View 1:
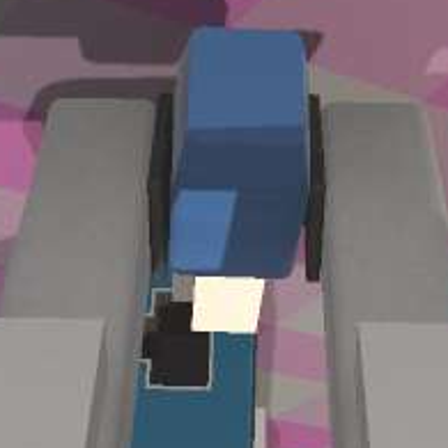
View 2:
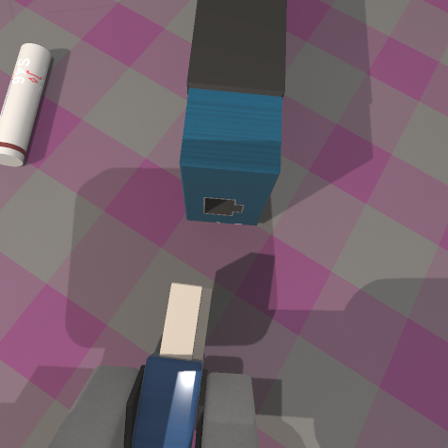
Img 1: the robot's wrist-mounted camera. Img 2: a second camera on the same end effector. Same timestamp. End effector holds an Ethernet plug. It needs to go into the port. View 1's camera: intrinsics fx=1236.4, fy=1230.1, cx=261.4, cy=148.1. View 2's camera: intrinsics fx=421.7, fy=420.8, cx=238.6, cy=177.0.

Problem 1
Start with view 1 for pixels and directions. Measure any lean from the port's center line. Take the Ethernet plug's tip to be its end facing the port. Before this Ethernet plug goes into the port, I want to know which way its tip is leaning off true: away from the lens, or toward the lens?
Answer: Toward the lens
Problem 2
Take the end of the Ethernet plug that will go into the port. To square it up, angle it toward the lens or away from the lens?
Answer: Away from the lens
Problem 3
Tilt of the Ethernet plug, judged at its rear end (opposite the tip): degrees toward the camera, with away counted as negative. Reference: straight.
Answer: -3°
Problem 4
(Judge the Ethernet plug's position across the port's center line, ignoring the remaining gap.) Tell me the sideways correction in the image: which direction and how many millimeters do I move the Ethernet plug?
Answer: Left, 5.3 mm
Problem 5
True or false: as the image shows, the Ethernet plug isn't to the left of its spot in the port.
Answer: True
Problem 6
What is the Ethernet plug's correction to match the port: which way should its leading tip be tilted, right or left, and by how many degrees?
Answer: Right, 4 degrees
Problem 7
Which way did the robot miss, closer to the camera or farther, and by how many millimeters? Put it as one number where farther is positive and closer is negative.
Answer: -1.5 mm
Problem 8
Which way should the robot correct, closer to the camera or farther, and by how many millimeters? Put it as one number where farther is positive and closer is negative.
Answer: +1.5 mm
